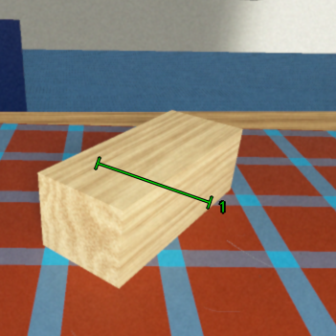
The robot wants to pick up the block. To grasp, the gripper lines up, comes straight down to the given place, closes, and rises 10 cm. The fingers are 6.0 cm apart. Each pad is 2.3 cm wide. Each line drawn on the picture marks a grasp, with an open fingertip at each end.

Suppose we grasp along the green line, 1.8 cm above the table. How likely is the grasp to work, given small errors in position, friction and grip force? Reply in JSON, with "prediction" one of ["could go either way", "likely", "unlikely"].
{"prediction": "likely"}
